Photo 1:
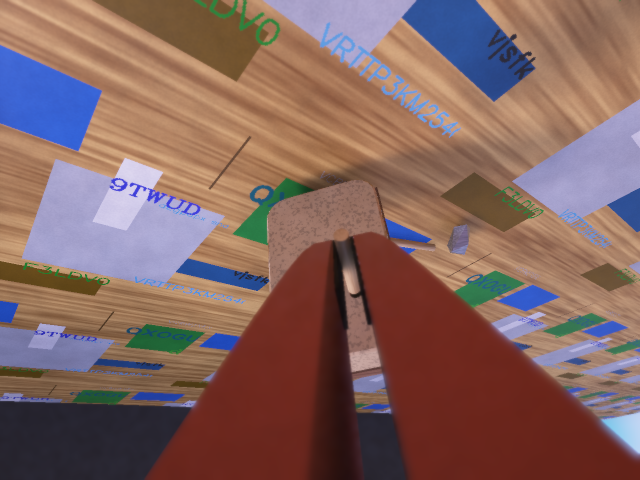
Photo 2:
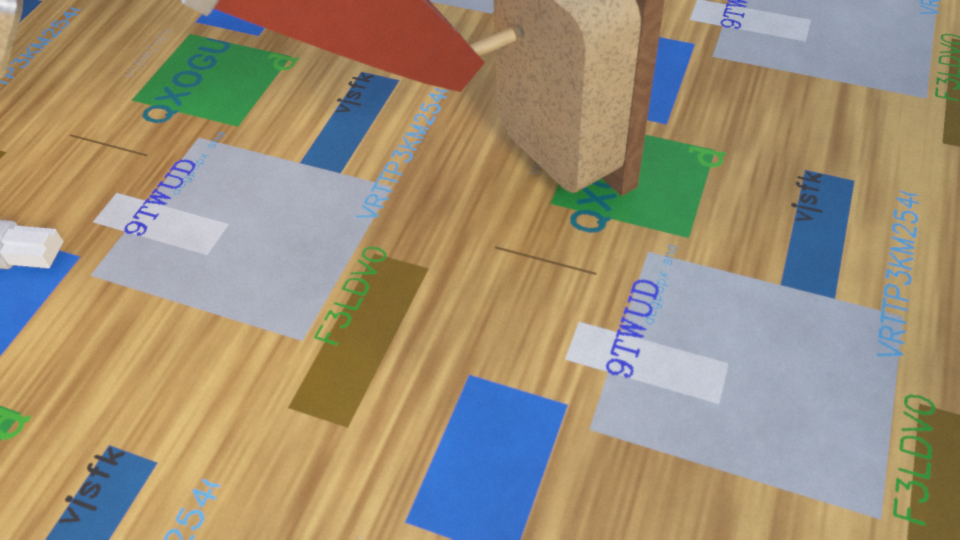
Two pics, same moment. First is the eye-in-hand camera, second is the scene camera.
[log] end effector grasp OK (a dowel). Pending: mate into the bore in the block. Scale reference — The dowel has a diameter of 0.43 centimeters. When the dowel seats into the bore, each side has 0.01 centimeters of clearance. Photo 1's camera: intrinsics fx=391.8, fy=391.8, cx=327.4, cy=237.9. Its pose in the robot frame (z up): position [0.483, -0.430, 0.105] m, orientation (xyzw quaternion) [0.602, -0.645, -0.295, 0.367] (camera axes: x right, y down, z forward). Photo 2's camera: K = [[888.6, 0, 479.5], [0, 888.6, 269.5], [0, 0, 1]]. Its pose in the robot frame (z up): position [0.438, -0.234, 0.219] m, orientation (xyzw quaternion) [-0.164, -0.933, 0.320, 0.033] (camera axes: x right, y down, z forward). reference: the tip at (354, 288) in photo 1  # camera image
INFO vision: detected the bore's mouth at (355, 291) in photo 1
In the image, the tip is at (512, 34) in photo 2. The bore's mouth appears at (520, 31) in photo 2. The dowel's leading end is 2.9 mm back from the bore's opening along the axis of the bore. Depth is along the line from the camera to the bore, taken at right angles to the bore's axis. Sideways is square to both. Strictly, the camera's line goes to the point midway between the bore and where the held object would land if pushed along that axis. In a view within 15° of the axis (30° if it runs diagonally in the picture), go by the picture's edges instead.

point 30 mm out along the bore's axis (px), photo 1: (334, 249)
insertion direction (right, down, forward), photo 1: [0.27, 0.51, 0.82]
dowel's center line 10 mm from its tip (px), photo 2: (483, 46)
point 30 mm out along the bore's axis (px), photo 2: (438, 69)
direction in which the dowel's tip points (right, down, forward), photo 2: [0.88, -0.43, 0.22]
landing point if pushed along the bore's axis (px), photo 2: (519, 31)
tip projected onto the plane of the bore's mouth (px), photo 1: (356, 291)

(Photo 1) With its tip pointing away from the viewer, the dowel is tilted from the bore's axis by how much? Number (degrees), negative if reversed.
-1

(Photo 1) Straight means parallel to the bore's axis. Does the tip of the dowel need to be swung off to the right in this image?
Yes.

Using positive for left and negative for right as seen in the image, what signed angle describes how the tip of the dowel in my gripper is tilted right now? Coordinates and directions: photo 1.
6°
